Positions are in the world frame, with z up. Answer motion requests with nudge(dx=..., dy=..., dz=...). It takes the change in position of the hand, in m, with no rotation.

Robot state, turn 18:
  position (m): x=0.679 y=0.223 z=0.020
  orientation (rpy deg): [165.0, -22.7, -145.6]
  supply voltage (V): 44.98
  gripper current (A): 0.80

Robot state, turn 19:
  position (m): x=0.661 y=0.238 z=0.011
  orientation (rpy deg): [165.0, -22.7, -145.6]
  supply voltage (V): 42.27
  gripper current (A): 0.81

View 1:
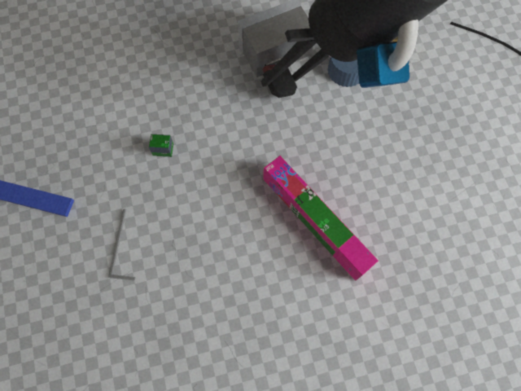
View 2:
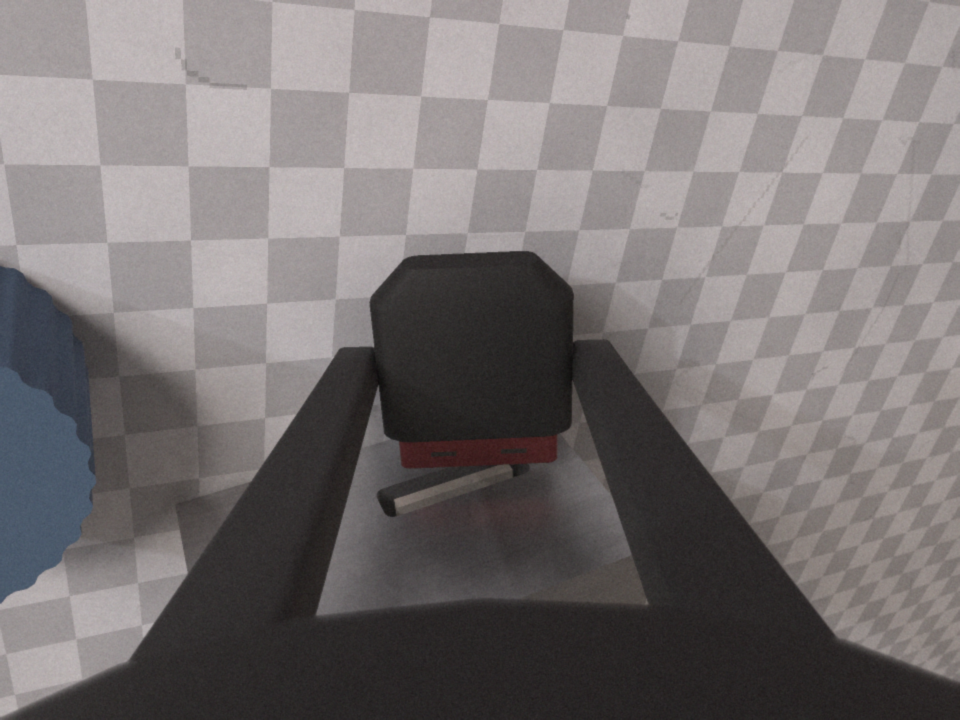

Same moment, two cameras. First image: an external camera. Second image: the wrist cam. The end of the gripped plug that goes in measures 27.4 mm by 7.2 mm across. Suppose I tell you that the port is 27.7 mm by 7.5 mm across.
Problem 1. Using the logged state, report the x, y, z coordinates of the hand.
x=0.661 y=0.238 z=0.011
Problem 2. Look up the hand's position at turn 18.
x=0.679 y=0.223 z=0.020
